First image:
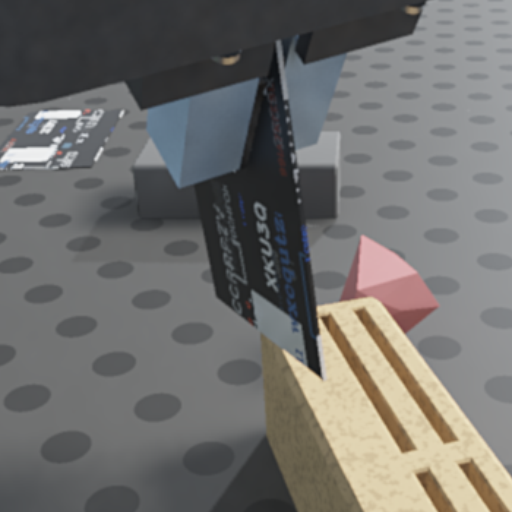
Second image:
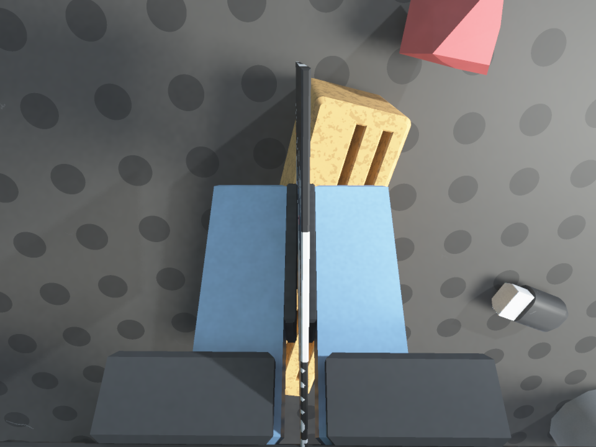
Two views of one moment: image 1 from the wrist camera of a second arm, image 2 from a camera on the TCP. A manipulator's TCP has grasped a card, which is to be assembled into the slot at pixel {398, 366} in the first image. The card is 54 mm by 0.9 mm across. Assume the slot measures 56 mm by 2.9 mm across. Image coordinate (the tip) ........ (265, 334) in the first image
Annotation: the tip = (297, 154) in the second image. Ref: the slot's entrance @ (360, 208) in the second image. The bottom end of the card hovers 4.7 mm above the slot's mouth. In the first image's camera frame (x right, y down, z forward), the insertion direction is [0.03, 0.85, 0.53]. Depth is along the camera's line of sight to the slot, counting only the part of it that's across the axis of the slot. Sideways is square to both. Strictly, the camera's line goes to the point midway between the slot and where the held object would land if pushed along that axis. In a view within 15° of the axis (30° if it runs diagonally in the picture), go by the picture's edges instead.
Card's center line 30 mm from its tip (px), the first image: (245, 216)
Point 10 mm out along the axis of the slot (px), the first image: (400, 330)
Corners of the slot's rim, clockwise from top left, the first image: (352, 308), (362, 306), (456, 439), (443, 442)
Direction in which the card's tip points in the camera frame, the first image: [0.13, 0.87, 0.47]
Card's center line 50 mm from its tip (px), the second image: (299, 210)
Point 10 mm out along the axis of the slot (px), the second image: (366, 221)
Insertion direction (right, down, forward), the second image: [-0.07, -0.48, 0.88]
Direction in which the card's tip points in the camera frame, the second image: [-0.01, -0.38, 0.92]
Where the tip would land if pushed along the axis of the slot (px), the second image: (296, 149)
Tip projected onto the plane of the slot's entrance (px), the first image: (266, 351)
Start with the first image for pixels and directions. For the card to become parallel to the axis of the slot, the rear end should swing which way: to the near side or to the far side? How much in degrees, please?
Near side, 3°
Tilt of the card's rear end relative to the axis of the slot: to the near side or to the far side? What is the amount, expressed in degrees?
Far side, 3°
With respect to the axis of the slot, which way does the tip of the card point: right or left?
Right
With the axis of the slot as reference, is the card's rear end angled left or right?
Left
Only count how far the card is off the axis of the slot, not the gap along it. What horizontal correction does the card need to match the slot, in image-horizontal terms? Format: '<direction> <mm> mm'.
right 30.8 mm
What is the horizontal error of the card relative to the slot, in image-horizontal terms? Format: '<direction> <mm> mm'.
left 30.8 mm
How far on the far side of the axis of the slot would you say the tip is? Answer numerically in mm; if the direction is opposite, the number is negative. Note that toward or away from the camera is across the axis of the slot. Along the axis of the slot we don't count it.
6.7
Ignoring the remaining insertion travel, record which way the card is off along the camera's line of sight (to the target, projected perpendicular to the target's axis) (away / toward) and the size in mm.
Away, 6.7 mm
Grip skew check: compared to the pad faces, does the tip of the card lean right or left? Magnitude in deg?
Left, 1°
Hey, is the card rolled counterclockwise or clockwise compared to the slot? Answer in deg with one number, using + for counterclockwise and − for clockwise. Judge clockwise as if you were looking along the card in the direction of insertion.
14
